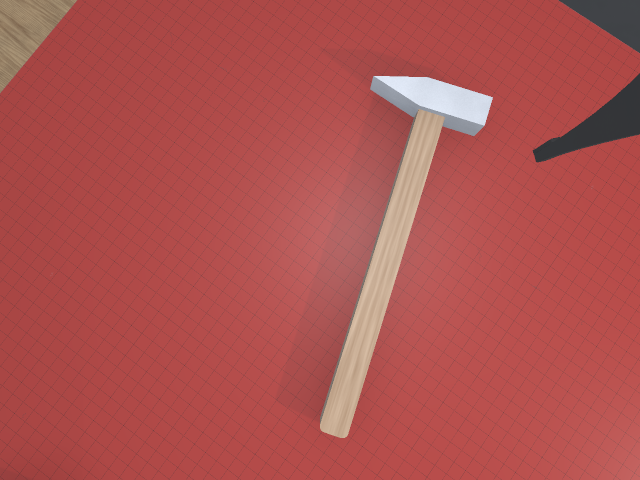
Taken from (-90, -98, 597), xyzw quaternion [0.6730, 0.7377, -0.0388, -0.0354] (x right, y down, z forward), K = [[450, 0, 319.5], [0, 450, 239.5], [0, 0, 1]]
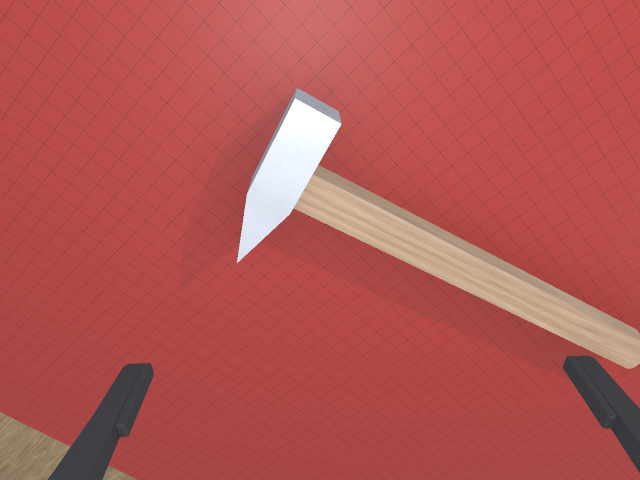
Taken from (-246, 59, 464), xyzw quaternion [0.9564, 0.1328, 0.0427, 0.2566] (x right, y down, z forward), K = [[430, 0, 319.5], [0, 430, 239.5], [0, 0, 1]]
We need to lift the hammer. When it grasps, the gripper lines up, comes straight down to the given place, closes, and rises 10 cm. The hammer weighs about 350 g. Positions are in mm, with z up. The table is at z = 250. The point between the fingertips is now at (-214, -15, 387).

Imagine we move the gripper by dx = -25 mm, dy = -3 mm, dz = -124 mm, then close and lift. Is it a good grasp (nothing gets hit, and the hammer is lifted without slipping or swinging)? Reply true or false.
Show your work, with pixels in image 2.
Open fingertips: (181, 170) and (388, 167)
Their height above the table: 13 mm
Way in: clear.
The fingers overlap it by 10 mm from their tips.
Width at the pads: 28 mm
Once gripped, the pads press on it about 30° from head-on.
Weight: about 350 g
Center of mass: (319, 189), 19 mm horizontally from the middle of where it's gripped
The pads can hold that.
Answer: true

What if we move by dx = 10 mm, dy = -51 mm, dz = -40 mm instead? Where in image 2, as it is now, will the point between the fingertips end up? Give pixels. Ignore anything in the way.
(333, 381)
